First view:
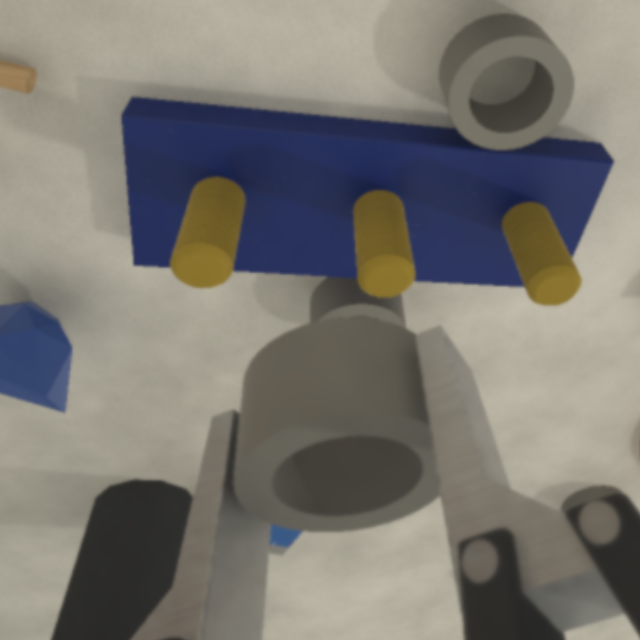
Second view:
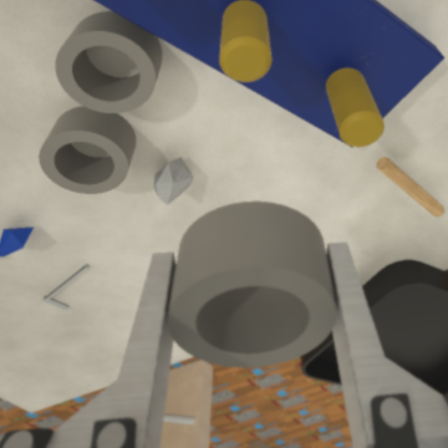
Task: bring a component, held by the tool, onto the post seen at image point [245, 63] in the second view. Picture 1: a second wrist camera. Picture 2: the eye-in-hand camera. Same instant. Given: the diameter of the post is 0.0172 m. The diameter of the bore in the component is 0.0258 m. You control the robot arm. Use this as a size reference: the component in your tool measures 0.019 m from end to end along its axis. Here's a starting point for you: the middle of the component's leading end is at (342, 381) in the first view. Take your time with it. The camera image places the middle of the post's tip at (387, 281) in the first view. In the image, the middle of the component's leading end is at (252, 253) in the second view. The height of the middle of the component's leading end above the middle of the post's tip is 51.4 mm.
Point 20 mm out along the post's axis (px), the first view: (393, 336)
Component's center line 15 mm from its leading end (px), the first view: (347, 456)
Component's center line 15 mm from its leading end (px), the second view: (253, 306)
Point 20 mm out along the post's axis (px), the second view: (246, 97)
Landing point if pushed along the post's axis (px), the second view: (249, 131)
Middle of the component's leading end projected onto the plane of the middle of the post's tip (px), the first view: (337, 216)
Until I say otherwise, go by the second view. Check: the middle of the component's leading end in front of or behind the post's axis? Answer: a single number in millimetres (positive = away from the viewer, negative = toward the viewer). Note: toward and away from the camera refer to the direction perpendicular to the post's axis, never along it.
28
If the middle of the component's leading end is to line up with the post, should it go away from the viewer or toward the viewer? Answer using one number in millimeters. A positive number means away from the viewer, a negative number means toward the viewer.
-28
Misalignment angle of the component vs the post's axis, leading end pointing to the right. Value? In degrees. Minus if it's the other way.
0.8
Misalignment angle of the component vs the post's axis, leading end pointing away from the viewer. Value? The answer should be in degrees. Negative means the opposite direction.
2.2
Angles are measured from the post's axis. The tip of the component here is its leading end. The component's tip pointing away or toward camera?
away
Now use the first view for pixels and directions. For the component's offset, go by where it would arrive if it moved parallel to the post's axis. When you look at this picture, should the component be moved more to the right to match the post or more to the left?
right
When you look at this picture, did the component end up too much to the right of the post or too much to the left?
left
